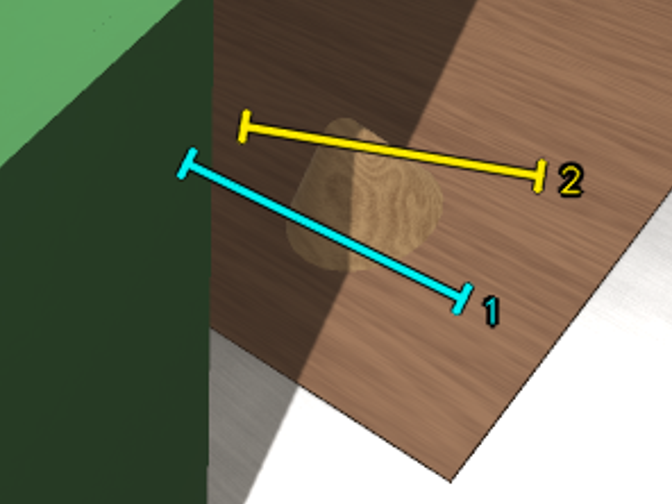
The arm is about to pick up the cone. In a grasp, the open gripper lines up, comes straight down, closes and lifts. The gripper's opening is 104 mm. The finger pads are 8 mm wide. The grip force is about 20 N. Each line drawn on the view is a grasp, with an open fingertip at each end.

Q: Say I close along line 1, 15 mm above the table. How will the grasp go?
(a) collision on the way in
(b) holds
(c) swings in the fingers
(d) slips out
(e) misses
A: e
